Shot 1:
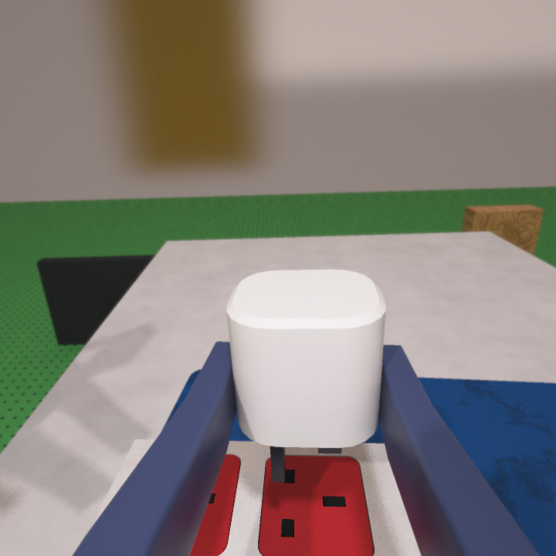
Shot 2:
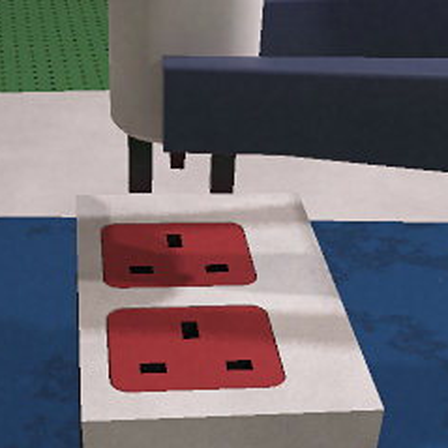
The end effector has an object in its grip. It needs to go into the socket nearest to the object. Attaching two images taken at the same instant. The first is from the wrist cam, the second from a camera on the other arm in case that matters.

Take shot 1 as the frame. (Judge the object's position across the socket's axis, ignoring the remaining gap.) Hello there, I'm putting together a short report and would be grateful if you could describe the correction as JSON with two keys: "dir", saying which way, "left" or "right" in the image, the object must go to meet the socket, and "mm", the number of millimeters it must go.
{"dir": "right", "mm": 2.2}
